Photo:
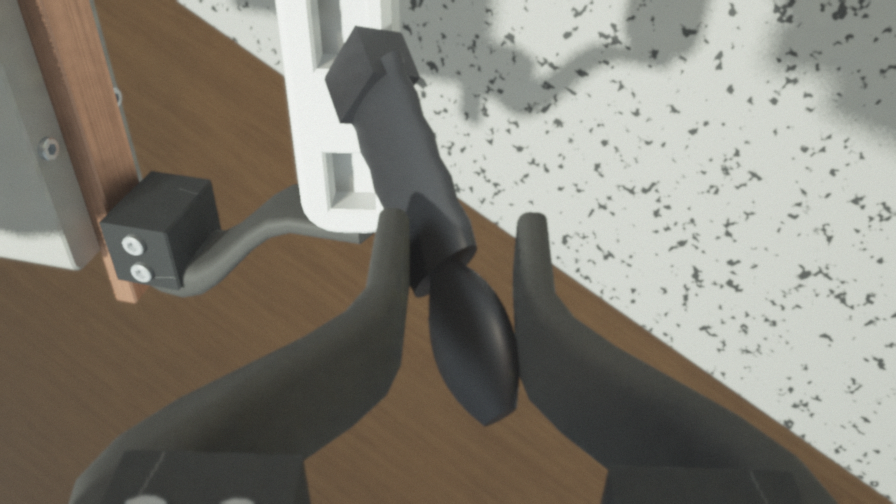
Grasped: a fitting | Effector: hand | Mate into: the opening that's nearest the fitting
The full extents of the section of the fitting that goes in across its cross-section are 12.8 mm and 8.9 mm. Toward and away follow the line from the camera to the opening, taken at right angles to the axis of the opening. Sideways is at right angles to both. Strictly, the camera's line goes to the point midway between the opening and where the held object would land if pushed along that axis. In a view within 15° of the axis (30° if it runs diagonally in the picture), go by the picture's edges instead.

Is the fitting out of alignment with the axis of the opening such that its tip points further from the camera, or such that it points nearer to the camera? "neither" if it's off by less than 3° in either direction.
nearer

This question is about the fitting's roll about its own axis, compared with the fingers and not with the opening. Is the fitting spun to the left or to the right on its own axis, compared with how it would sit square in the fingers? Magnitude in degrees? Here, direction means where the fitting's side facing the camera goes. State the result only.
right, 33°

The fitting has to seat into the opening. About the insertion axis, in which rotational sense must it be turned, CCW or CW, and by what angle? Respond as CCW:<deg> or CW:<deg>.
CCW:27

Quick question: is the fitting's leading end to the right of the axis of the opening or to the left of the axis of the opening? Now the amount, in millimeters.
right, 4.5 mm

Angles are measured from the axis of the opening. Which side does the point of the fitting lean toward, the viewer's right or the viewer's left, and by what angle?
The viewer's left, 30°

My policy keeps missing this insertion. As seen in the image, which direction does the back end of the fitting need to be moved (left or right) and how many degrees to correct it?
Left, 30 degrees
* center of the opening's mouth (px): x=339, y=35
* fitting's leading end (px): x=361, y=54
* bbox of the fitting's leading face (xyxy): [324, 24, 399, 80]
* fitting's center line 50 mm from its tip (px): x=463, y=319
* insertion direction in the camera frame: [0.03, -0.62, 0.79]
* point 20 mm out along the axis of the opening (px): x=320, y=87
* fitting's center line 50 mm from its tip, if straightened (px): x=309, y=231
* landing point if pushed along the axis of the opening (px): x=365, y=41
